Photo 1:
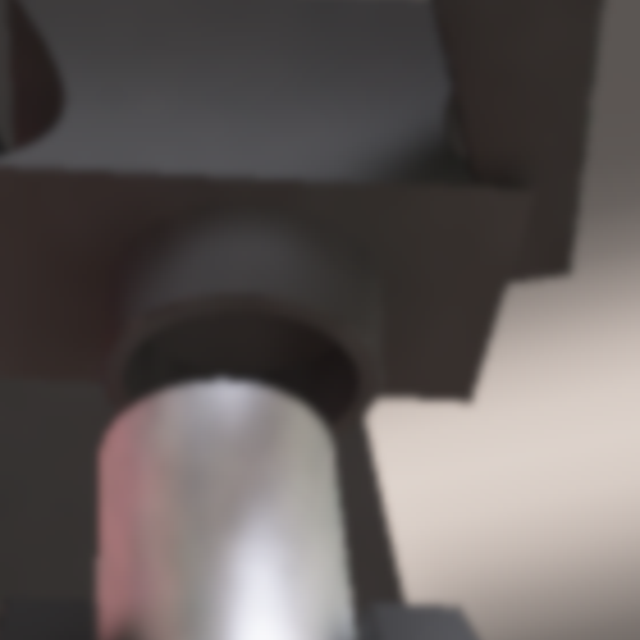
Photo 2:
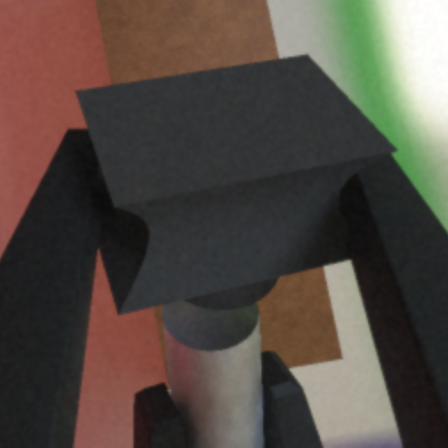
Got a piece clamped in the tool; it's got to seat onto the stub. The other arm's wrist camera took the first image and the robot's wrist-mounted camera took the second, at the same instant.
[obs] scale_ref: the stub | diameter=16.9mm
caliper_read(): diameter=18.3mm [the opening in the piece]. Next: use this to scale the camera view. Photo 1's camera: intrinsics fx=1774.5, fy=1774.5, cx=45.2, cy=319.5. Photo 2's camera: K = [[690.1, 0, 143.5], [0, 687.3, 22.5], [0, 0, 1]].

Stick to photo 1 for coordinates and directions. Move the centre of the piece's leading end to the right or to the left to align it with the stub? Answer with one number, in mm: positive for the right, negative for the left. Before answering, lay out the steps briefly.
Leading end at [241, 383], stub at [216, 462]
Gap along the axis ≈ 9.6 mm
Pushed straight on, it lands at [247, 478]
Its miss has a component of 30.5 px to the right
Scale that way ≈ 13.7 px/mm
Offset = 30.5 / 13.7 = 2.2 mm
Answer: -2.2
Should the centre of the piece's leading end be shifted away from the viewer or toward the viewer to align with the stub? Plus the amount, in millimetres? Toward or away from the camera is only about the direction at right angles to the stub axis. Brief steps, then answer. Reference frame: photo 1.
Photo 1: leading end at [241, 383], stub at [216, 462]
Photo 2: leading end at [216, 258], stub at [210, 311]
Let g be the gap along the axis, d the offset away from photo 1's camera, and s the offset to the right in photo 1
s ≈ 2.2 mm
In photo 1 it looks 6.0 mm out along the axis: 0.76 g - 0.65 d + 0.01 s = 6.0
In photo 2 it looks 8.5 mm out along the axis: 0.7 g + 0.7 d + 0.14 s = 8.5
Solving: g = 9.6 mm, d = 2.1 mm
Answer: 2.1 mm toward
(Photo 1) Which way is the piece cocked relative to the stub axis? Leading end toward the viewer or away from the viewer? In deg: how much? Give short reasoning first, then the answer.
Leading end at [241, 383]
20 mm back along its center line: [244, 191]
If it were straight, that would be at [229, 213]
The difference has a component of 22.2 px toward the viewer
At about 8.91 px/mm, that's 22.2 / 8.91 = 2.5 mm
Its back end leans asin(2.5 / 20) = 7° that way, so its leading end points away from the viewer
Answer: 7° away
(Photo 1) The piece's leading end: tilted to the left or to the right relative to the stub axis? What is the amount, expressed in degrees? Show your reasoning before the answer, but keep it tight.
Leading end at [241, 383]
20 mm back along its center line: [244, 191]
If it were straight, that would be at [229, 213]
The difference has a component of 16.0 px to the right
At about 11.84 px/mm, that's 16.0 / 11.84 = 1.4 mm
Its back end leans asin(1.4 / 20) = 4° that way, so its leading end points to the left
Answer: 4° left
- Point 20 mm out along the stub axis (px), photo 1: [206, 274]
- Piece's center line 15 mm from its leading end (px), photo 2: [221, 192]
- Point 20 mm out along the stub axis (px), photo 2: [203, 218]
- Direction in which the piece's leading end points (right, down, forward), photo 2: [0.00, 0.88, 0.48]
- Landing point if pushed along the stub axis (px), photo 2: [219, 300]
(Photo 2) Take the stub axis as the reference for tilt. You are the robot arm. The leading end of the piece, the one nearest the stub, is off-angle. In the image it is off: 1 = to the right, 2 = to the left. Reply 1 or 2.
2
